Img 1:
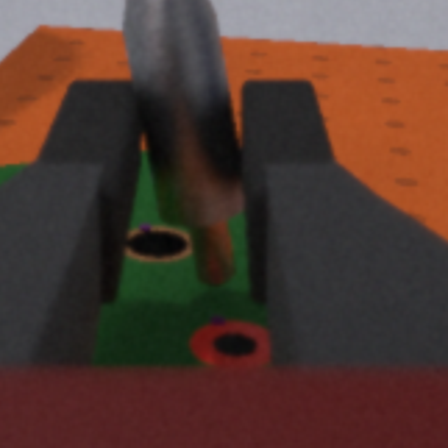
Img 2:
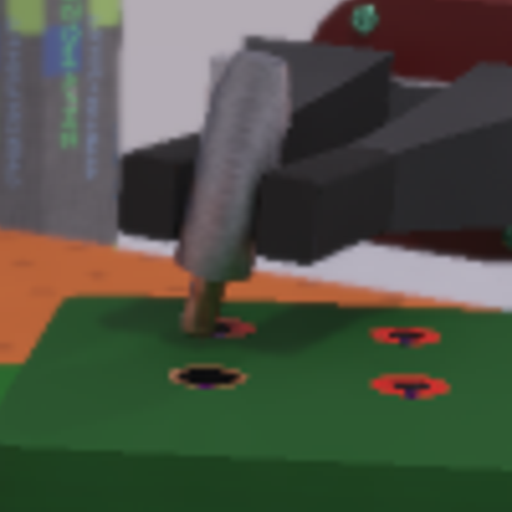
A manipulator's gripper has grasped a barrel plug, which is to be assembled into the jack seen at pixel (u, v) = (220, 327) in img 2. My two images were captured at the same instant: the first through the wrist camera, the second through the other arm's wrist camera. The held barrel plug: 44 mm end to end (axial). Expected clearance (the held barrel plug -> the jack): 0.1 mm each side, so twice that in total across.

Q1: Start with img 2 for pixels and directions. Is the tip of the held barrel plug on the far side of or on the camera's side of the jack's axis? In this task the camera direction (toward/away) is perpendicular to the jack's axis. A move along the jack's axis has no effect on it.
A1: Camera's side
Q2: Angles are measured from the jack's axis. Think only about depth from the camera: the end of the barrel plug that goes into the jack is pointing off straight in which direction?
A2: Away from the camera
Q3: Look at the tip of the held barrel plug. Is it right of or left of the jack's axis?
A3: Left
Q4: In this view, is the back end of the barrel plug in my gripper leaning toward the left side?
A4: No
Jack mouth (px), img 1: (235, 344)
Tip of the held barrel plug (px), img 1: (217, 279)
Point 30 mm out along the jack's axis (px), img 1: (245, 117)
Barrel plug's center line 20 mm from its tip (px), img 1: (192, 143)
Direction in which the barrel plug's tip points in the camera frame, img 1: [0.17, 0.96, 0.22]
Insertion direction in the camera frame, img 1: [-0.04, 0.98, 0.21]
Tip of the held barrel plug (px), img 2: (196, 334)
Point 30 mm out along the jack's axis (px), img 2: (225, 142)
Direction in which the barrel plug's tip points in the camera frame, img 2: [-0.21, 0.91, 0.36]
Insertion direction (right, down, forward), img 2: [-0.02, 0.96, 0.28]
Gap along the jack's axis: 2 mm
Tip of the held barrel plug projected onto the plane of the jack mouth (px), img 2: (196, 347)
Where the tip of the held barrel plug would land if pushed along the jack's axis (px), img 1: (217, 293)
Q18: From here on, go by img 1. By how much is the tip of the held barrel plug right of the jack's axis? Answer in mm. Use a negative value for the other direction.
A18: -3
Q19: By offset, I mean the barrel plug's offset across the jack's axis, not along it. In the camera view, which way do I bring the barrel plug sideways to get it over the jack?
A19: To the right
